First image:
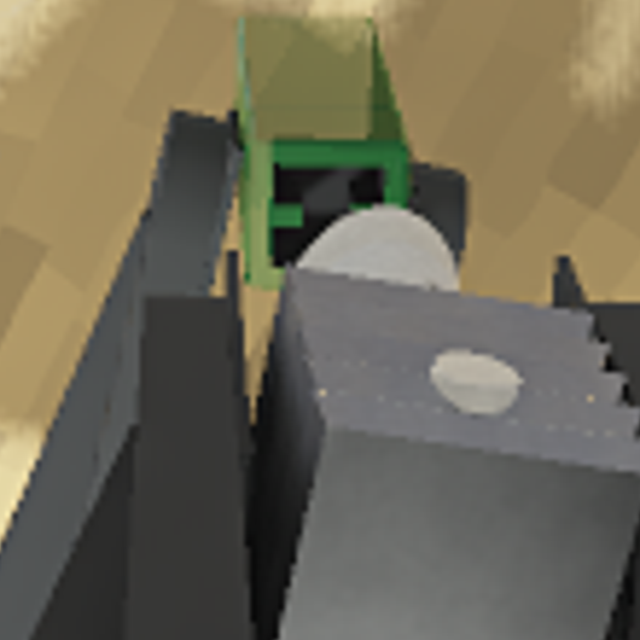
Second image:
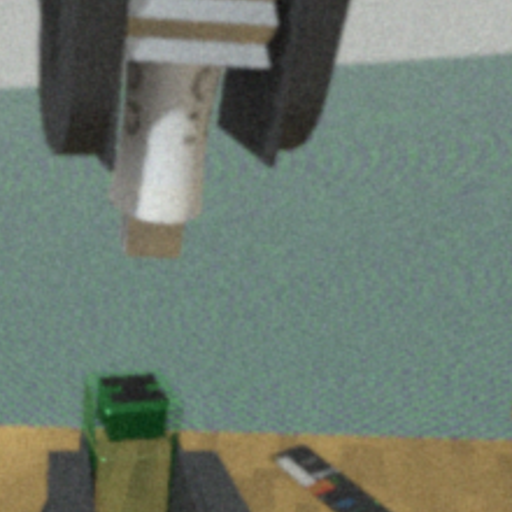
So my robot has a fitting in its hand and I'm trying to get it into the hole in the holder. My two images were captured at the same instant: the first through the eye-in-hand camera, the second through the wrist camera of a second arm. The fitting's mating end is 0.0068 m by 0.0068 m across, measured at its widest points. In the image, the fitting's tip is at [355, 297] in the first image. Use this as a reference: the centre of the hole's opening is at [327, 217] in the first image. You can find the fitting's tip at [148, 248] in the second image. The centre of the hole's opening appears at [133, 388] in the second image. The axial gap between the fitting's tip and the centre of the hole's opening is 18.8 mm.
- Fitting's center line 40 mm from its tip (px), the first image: [443, 610]
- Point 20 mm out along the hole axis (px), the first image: [347, 328]
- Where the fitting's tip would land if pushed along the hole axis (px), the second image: [133, 382]
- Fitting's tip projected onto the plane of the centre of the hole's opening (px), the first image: [336, 196]
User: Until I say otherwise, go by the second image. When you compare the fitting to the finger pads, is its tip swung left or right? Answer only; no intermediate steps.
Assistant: Left
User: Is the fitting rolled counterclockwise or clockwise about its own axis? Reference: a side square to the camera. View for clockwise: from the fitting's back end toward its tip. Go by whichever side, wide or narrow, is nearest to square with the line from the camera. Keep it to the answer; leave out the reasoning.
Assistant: Counterclockwise
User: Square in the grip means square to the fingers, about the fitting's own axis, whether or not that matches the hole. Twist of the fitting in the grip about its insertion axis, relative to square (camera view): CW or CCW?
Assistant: CW
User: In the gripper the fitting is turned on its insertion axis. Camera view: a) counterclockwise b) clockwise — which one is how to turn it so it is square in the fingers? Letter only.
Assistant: a
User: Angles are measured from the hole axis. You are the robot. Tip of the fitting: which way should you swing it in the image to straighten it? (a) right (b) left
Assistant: a
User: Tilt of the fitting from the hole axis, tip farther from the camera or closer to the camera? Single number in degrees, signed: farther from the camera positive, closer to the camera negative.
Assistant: -1
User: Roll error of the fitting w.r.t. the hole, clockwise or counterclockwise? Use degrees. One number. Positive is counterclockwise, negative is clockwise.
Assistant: -9
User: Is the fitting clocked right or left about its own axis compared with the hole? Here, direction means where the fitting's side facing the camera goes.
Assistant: Left
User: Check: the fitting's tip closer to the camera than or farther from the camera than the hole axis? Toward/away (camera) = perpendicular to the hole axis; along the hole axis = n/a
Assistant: Farther
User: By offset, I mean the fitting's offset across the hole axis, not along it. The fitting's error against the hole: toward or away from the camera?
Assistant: Away
